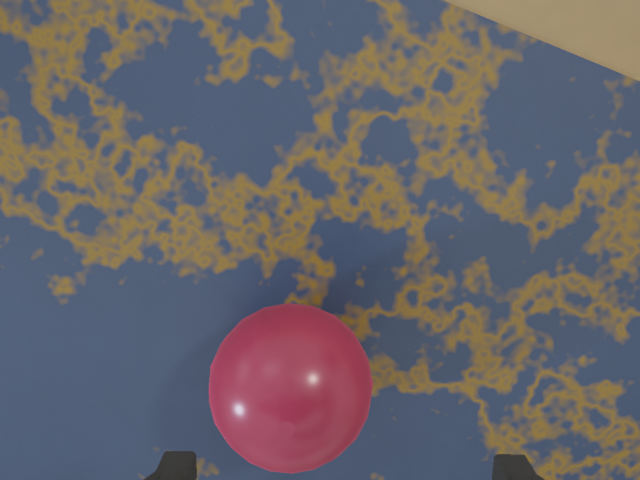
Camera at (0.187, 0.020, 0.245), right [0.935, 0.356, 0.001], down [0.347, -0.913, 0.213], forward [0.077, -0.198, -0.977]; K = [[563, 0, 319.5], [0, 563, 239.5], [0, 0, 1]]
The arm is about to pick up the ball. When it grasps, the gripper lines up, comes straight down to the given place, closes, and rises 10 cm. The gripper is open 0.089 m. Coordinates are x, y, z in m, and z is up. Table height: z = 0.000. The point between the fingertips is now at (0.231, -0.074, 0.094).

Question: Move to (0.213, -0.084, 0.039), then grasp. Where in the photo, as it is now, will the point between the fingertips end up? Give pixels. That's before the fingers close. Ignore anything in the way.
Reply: (286, 390)

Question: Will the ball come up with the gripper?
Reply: Yes

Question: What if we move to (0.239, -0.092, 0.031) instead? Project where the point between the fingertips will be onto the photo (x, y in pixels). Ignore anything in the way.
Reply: (340, 418)

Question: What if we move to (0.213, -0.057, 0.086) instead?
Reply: (310, 386)

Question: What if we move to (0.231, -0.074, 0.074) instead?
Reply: (342, 429)

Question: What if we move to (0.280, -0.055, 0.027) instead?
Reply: (463, 368)
